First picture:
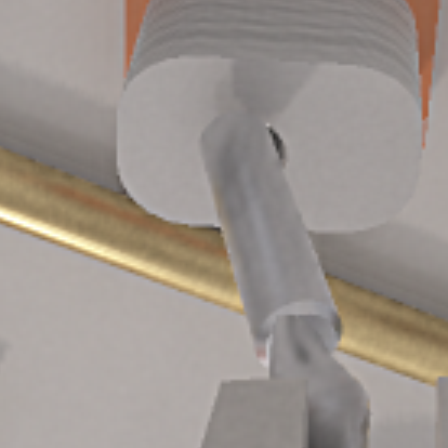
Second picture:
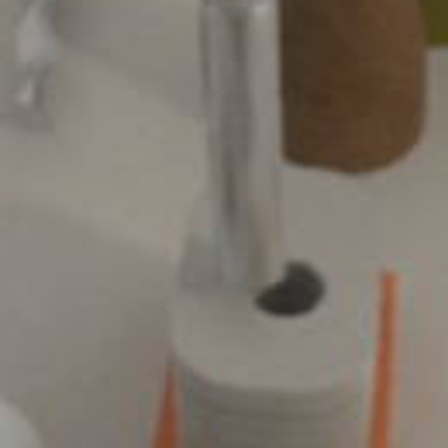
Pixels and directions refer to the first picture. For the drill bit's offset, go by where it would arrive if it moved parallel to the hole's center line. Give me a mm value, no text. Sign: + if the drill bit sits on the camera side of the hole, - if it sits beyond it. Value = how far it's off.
4
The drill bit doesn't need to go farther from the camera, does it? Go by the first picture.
Yes, it does.
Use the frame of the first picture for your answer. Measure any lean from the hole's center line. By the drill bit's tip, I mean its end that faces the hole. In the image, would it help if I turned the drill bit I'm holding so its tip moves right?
Yes
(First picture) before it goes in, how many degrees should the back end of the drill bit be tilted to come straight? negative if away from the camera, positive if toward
-5°
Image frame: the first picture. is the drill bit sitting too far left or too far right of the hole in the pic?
too far left
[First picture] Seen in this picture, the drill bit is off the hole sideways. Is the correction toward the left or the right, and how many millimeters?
Toward the right, 2 mm
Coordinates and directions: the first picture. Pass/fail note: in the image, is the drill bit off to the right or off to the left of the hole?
Off to the left
